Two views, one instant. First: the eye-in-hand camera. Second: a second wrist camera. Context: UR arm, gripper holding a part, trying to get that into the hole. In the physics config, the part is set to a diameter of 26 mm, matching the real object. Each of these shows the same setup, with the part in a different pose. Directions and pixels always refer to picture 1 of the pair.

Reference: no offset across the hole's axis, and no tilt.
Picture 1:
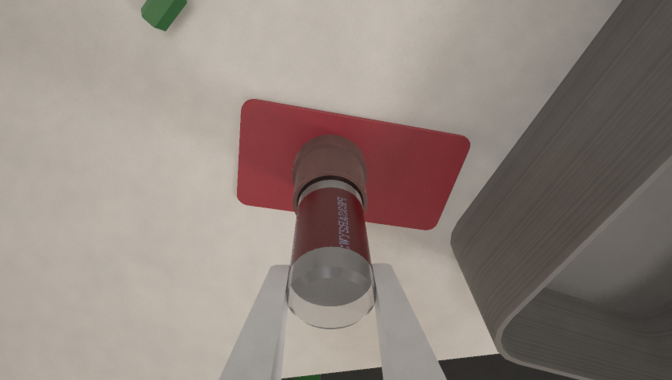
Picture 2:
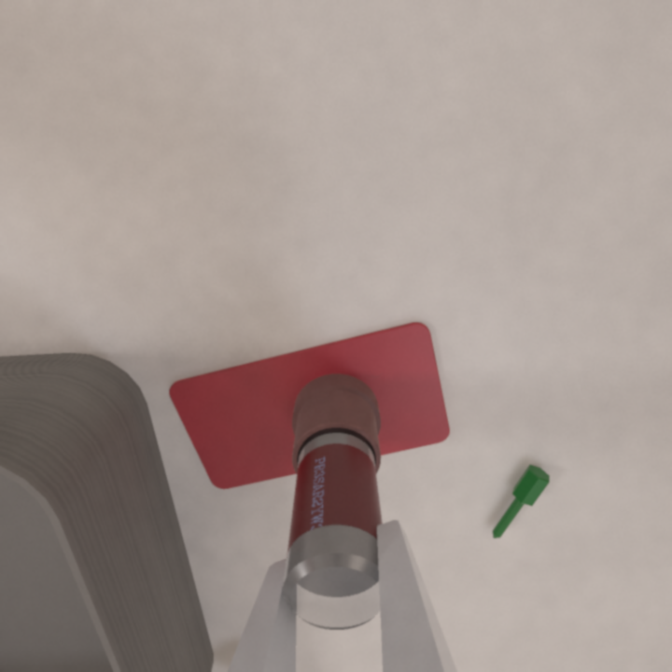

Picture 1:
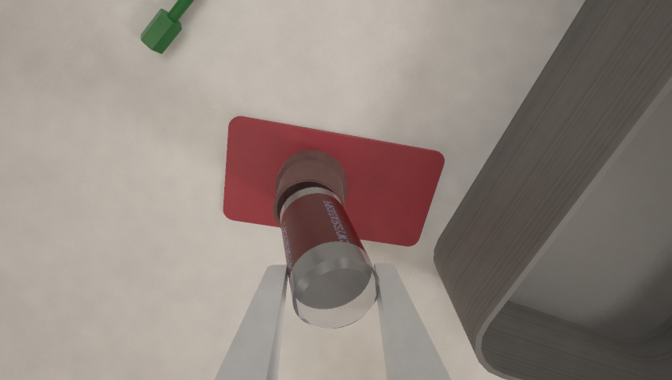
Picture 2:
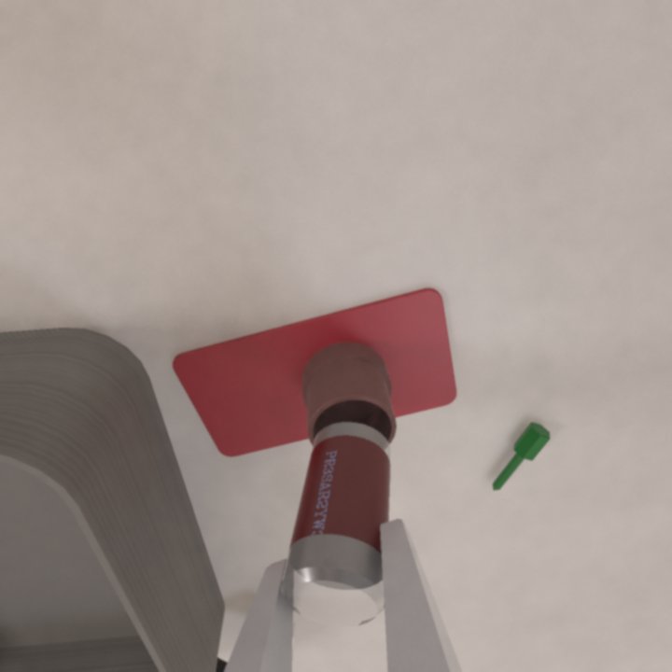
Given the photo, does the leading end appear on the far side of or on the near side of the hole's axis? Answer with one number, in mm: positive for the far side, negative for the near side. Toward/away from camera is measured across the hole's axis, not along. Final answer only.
-1.6
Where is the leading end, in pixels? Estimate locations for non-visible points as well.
(311, 213)
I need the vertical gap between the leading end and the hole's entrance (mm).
5.1

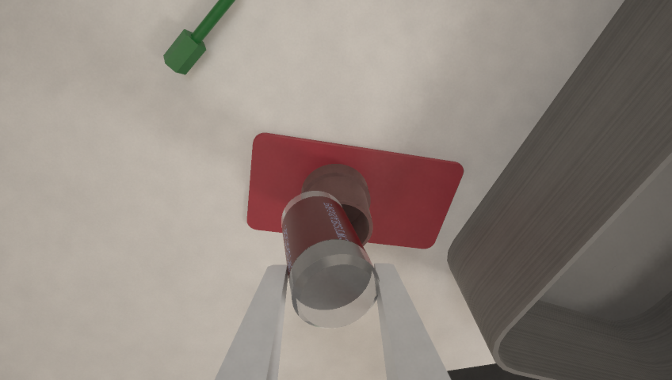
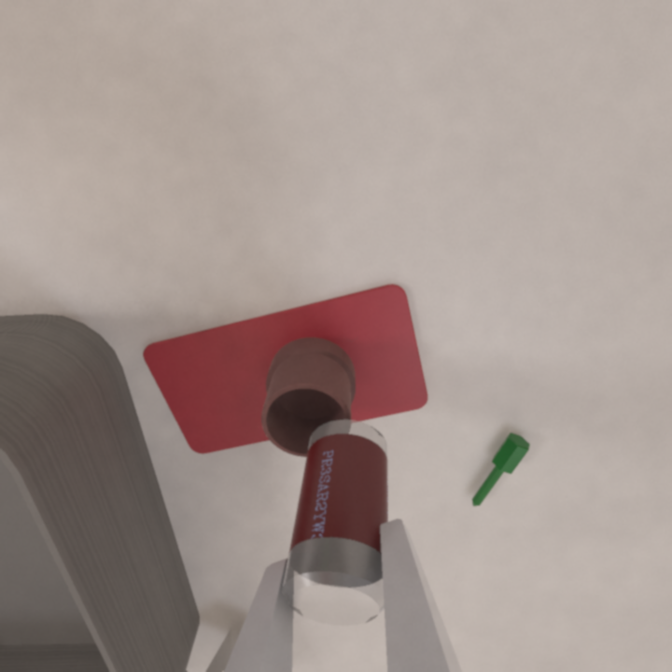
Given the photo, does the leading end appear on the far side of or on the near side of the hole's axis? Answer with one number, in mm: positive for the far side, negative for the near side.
-10.6
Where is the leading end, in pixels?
(312, 217)
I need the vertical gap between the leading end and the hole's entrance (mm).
4.7
